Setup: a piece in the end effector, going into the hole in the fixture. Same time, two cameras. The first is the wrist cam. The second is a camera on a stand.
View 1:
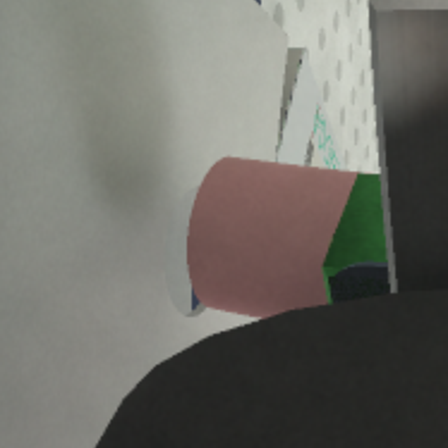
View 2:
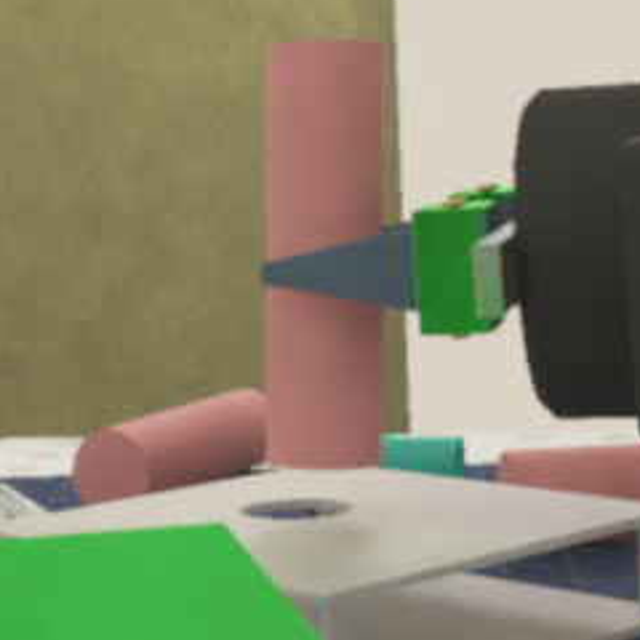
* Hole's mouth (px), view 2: [296, 508]
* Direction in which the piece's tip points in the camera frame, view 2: [-0.01, 1.00, -0.04]
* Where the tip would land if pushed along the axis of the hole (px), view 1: [160, 225]
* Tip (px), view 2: [324, 463]
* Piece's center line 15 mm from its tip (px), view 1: [301, 245]

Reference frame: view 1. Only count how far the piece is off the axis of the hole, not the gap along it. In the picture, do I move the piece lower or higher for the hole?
Move it lower in the picture.
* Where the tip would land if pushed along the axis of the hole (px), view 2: [326, 519]
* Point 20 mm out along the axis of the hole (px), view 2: [293, 427]
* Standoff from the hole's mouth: 13.5 mm
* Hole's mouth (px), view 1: [196, 252]
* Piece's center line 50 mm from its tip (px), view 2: [325, 254]

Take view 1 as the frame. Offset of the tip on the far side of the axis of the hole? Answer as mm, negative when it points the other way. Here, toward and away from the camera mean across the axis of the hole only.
-16.4
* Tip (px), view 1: [223, 232]
